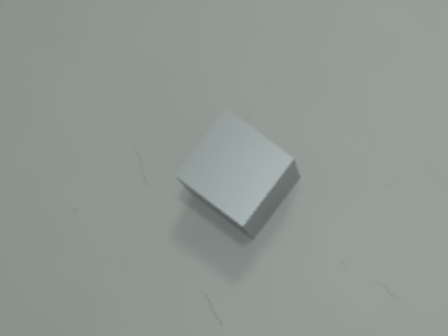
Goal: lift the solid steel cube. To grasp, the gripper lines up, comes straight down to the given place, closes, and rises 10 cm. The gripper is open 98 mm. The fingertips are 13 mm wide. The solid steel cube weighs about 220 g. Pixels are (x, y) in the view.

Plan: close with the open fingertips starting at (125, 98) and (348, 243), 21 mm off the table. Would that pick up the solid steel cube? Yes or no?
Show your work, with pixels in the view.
Way in: clear.
The fingers overlap it by 10 mm from their tips.
Width at the pads: 30 mm
Once gripped, the pads press on it head-on.
Weight: about 220 g
Center of mass: (240, 176), 1 mm horizontally from the middle of where it's gripped
The pads can hold that.
Answer: Yes
